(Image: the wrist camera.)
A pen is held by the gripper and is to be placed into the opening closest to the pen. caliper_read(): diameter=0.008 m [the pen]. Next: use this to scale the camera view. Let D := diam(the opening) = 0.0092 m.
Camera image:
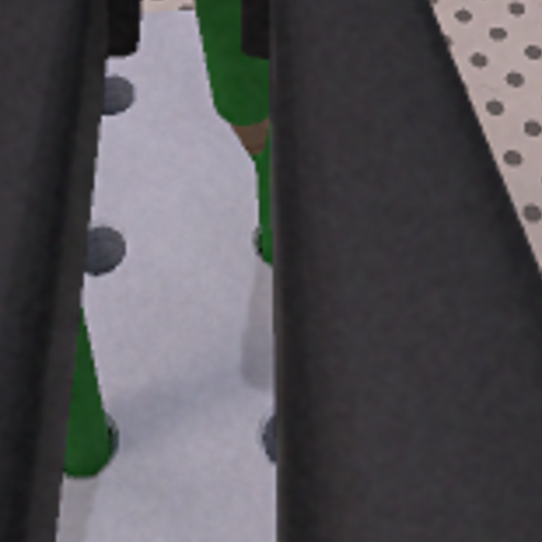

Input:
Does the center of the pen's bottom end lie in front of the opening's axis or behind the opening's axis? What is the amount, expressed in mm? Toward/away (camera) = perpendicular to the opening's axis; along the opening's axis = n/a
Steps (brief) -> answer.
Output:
Leading end at (257,162), opening at (292,435)
Gap along the axis ≈ 71.3 mm
Pushed straight in, it lands at (277,447)
Its miss has a component of 11.5 px toward the viewer
Scale that way ≈ 6.89 px/mm
Offset = 11.5 / 6.89 = 1.7 mm
So: In front, 1.7 mm
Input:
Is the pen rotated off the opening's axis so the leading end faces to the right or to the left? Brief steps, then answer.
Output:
Leading end at (257,162)
20 mm back along its center line: (239,57)
If it were straight, that would be at (250,56)
The difference has a component of 10.6 px to the left
At about 8.64 px/mm, that's 10.6 / 8.64 = 1.2 mm
Its rear end leans asin(1.2 / 20) = 3° that way, so its leading end points to the right
So: Right
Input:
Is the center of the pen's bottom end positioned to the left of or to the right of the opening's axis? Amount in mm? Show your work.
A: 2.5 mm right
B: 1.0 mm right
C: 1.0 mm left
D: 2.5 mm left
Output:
Leading end at (257,162), opening at (292,435)
Gap along the axis ≈ 71.3 mm
Pushed straight in, it lands at (277,447)
Its miss has a component of 16.0 px to the left
Scale that way ≈ 6.51 px/mm
Offset = 16.0 / 6.51 = 2.5 mm
So: D
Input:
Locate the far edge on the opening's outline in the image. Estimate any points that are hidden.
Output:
(290,404)
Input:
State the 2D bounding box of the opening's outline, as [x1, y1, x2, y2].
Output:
[262, 404, 322, 467]
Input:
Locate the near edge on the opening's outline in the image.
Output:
(294,467)
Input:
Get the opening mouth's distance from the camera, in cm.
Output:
24.2 cm
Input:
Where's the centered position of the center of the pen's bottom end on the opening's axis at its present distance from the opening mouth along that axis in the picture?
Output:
(276,149)
